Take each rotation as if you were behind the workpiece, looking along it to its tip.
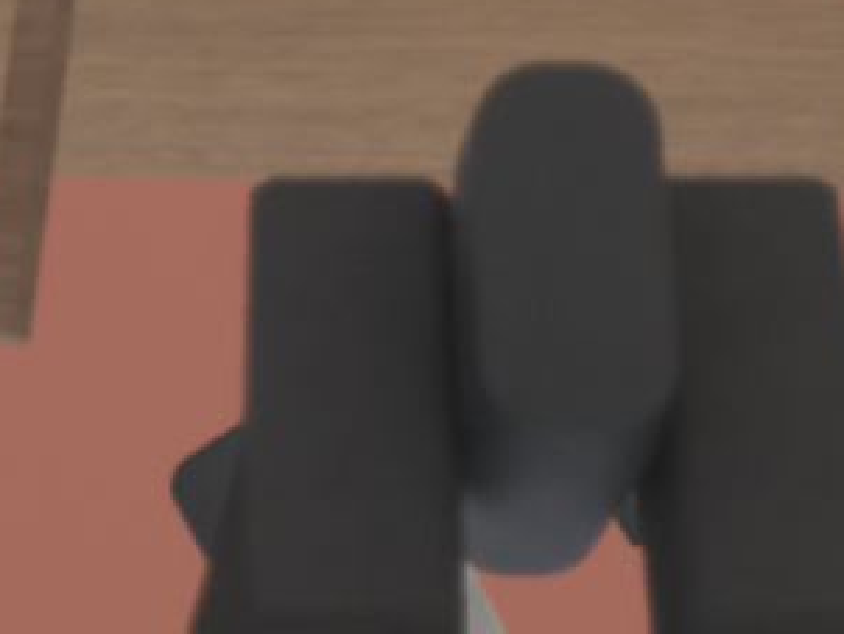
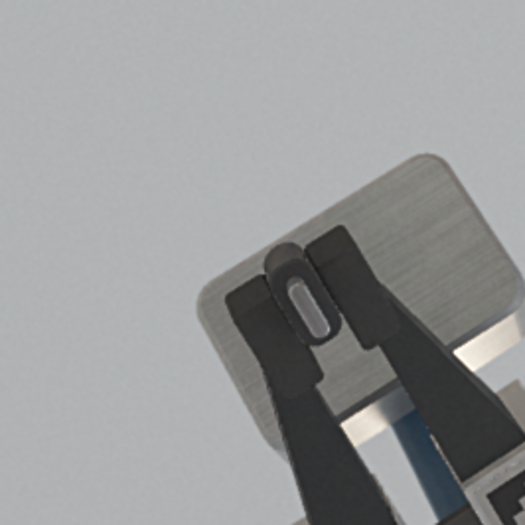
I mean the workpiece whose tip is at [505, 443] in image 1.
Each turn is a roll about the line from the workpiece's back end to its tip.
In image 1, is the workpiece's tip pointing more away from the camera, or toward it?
away
